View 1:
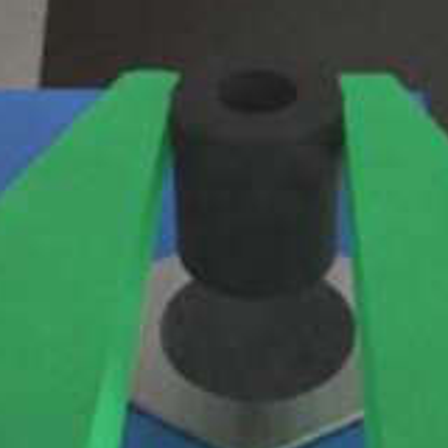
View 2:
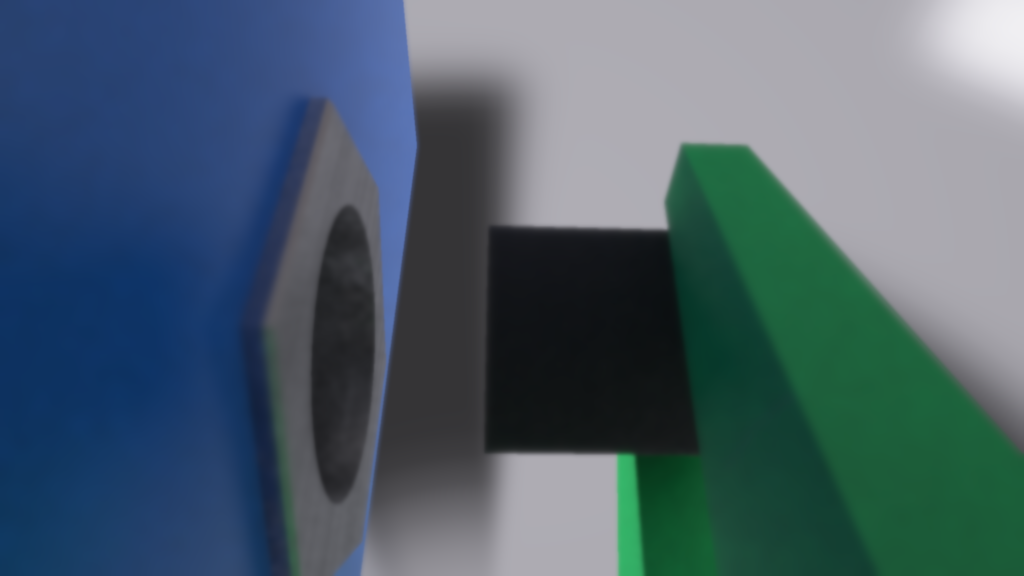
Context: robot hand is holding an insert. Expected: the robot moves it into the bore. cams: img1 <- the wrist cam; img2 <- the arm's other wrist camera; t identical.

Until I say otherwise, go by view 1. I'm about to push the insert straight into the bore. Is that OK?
Yes. It's lined up and straight, so slide it straight in.
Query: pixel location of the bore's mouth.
x=257, y=325
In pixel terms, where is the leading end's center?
x=257, y=244
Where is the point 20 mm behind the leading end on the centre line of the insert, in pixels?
x=256, y=91
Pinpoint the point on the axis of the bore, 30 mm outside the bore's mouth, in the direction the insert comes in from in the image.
x=256, y=105
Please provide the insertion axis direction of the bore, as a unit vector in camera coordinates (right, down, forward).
[0.01, 0.89, 0.46]
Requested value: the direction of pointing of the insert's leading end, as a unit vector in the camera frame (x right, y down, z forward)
[0.01, 0.89, 0.46]
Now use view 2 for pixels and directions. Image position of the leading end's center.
x=486, y=337
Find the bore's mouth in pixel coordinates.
x=349, y=351
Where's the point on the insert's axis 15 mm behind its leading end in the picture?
x=669, y=340
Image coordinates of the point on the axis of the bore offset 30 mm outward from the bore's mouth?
x=723, y=356
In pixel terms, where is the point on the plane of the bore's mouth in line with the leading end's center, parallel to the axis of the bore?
x=352, y=335
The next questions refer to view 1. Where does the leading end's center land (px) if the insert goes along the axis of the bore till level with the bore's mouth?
x=257, y=316
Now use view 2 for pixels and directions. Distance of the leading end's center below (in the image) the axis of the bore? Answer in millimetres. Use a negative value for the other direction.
-1.2
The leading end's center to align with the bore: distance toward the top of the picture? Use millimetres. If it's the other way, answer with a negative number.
-1.2
